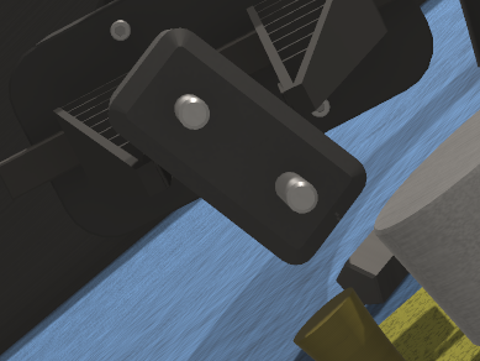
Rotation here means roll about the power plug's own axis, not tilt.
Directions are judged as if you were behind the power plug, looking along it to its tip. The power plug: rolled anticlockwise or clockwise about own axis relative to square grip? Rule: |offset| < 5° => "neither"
clockwise
